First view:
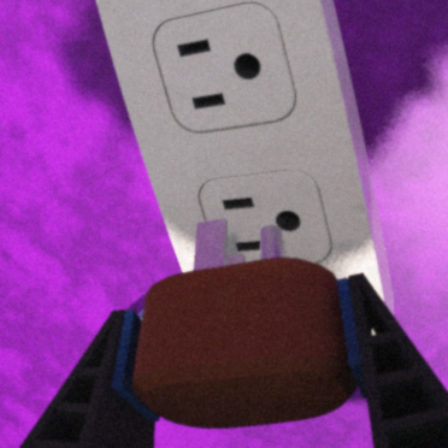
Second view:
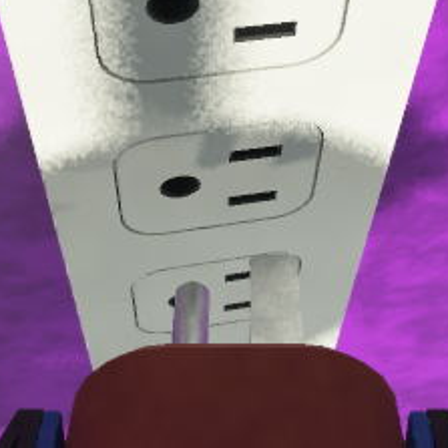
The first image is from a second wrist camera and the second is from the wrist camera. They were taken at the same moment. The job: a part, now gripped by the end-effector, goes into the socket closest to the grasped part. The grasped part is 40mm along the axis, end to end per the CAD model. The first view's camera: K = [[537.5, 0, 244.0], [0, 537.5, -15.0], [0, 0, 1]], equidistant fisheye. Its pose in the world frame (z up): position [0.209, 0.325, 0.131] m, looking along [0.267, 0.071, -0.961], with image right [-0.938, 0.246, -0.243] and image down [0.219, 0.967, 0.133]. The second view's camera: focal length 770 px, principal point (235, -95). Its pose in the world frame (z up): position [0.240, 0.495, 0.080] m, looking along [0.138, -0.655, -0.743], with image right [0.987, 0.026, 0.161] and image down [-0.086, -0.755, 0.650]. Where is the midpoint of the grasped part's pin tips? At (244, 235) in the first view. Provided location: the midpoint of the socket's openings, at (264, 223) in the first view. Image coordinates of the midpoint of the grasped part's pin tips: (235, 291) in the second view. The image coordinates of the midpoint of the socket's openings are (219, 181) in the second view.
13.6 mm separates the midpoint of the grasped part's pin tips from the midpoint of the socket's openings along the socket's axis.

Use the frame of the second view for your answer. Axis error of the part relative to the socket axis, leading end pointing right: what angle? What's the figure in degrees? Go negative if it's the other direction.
+8

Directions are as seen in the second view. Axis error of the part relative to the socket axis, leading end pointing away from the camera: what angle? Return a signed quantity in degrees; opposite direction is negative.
+19

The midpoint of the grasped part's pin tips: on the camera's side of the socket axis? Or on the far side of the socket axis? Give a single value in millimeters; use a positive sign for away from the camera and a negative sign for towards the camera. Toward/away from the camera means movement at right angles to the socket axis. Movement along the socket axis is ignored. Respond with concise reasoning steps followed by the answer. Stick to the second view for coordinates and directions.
The second view: leading end at (235, 291), socket at (219, 181)
The first view: leading end at (244, 235), socket at (264, 223)
Let g be the gap along the axis, d the offset away from the second view's camera, and s the offset to the right in the second view
s ≈ -0.3 mm
In the second view it looks 14.6 mm out along the axis: 0.88 g + 0.48 d = 14.6
In the first view it looks 4.1 mm out along the axis: 0.57 g - 0.65 d + 0.49 s = 4.1
Solving: g = 13.6 mm, d = 5.4 mm
Final answer: +5.4

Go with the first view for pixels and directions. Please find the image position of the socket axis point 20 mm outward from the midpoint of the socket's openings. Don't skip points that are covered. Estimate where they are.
(244, 272)

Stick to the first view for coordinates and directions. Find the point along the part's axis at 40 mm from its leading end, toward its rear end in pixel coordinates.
(244, 403)

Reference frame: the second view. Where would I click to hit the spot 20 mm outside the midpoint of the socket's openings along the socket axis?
(242, 324)

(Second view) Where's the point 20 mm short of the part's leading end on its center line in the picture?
(235, 438)

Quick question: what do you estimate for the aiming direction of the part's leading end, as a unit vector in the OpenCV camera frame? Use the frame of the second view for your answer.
[0.00, -0.39, 0.92]

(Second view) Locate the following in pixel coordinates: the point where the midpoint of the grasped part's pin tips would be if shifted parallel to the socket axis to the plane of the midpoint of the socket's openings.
(220, 200)

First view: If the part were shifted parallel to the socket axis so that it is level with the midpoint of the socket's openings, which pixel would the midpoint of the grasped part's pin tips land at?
(258, 204)
